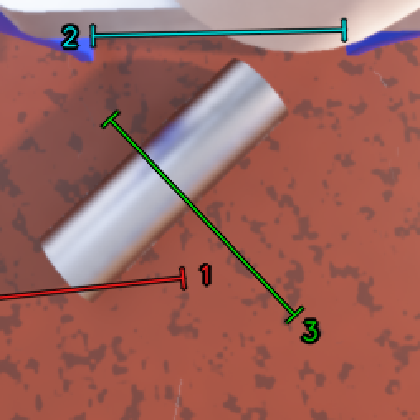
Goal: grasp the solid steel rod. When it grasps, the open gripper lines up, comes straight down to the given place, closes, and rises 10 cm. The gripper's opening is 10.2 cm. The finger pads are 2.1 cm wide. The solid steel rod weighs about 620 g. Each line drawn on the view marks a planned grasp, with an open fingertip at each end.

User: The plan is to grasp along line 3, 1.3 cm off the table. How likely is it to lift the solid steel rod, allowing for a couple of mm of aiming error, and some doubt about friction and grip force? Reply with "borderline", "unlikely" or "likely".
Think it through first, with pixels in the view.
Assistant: Open fingertips: (110, 119) and (294, 315)
Way in: clear.
The fingers overlap it by 1.8 cm from their tips.
Width at the pads: 3.1 cm
Once gripped, the pads press on it head-on.
Weight: about 620 g
Center of mass: (166, 175), 0.1 cm horizontally from the middle of where it's gripped
The pads can hold that.
Answer: likely
